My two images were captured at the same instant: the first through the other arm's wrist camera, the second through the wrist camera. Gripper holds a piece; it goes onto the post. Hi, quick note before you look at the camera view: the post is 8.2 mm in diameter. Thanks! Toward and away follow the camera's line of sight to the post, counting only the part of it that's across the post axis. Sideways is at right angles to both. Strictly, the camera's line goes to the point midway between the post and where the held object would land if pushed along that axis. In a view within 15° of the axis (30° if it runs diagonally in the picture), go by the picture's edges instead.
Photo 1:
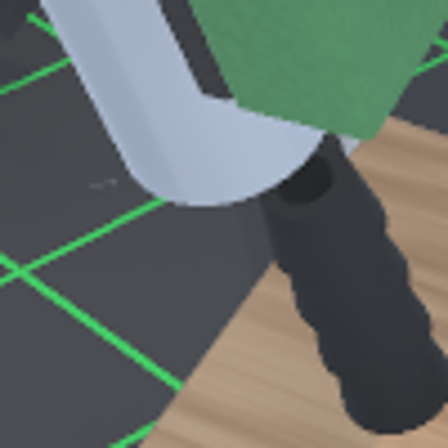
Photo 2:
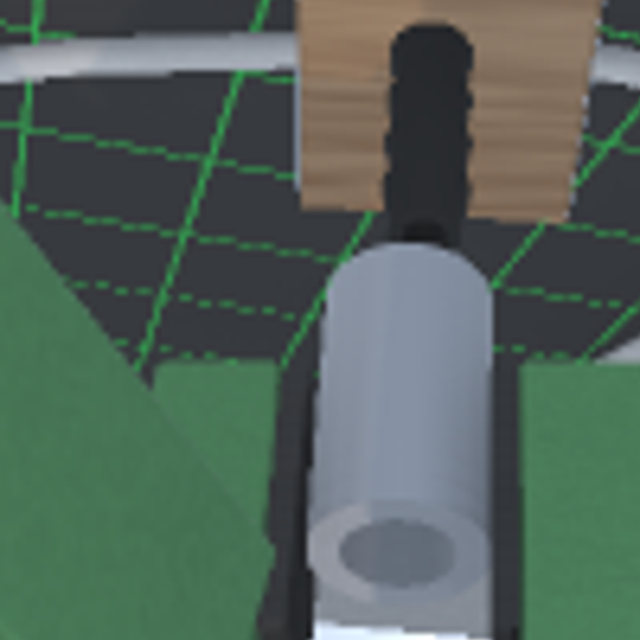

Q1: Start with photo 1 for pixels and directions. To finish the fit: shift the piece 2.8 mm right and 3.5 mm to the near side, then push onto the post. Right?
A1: Not yet. That move goes the wrong way. Shift the piece 2.8 mm right and 3.5 mm to the far side. Then slide it straight on.
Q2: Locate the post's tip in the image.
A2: (304, 179)
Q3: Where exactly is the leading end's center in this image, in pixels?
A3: (228, 121)
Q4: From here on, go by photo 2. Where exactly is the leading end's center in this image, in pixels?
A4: (409, 300)
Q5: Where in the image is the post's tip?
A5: (424, 237)
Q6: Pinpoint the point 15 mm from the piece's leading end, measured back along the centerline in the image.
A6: (403, 445)
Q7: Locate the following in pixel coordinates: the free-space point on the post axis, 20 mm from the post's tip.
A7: (418, 413)
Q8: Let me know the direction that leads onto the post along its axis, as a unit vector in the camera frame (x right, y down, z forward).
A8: [0.00, -0.81, 0.58]
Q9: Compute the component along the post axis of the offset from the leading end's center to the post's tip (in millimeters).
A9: 11.7 mm
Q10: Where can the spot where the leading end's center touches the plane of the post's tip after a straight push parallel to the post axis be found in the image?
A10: (414, 199)
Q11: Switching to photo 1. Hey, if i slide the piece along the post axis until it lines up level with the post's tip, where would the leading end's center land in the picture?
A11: (281, 234)
